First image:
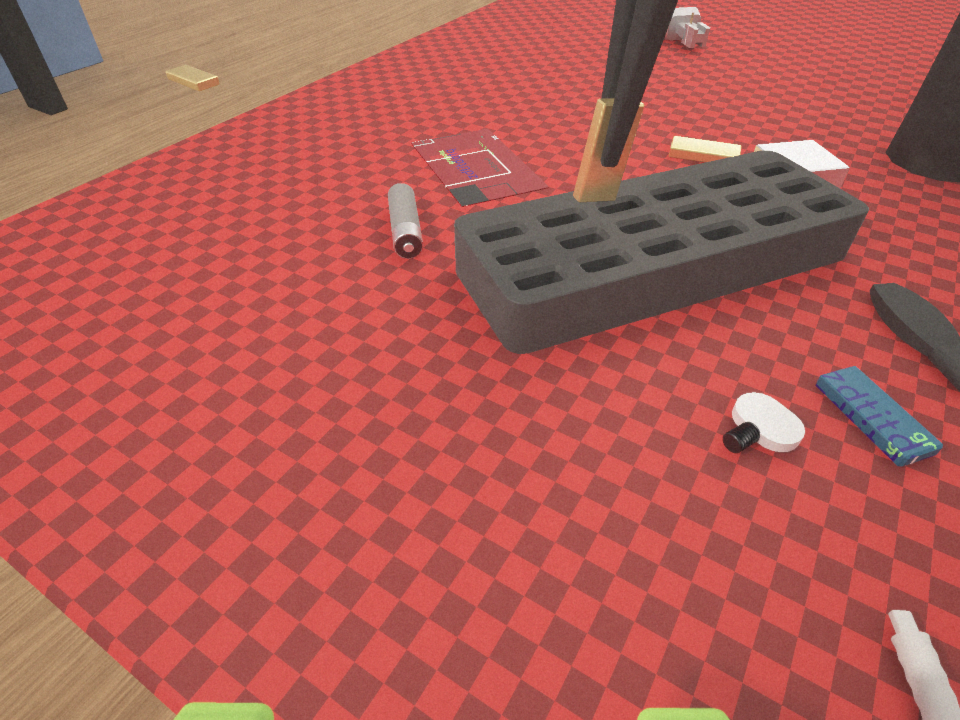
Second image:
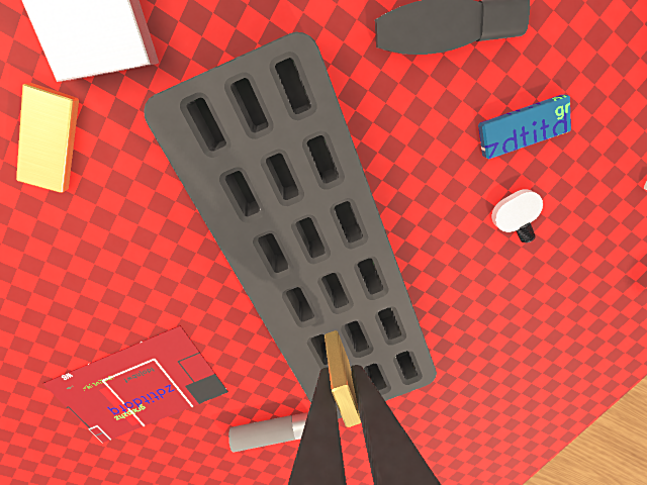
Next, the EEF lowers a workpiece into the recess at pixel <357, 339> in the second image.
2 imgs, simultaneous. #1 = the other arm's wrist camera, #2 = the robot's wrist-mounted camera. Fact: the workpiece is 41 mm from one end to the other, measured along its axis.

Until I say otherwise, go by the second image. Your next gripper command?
Tilt the workpiece's back end 7.8° away from the camera, pivoting on its tip. Roll it 3.6° counterclockwise, as seen from its back end. Move the workpiece 10.8 mm right and 7.6 mm away from the camera. Then slide it straight in.
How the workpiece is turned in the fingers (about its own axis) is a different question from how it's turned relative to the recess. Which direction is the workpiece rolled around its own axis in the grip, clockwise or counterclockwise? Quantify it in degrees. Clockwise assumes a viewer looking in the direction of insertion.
15.8° counterclockwise
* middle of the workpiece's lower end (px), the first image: (593, 198)
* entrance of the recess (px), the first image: (582, 237)
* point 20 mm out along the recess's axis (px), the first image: (588, 195)
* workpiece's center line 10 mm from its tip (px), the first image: (600, 177)
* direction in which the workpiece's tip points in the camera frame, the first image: [-0.13, 0.74, 0.66]
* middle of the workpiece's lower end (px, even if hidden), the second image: (336, 348)
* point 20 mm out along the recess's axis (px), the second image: (365, 366)
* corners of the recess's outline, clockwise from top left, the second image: (343, 327), (357, 322), (370, 350), (357, 355)
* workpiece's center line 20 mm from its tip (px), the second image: (341, 373)
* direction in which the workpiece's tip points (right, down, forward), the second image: [-0.07, -0.30, 0.95]
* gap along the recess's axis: 11.8 mm
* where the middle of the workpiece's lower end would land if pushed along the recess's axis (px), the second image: (333, 332)
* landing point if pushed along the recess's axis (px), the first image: (590, 222)
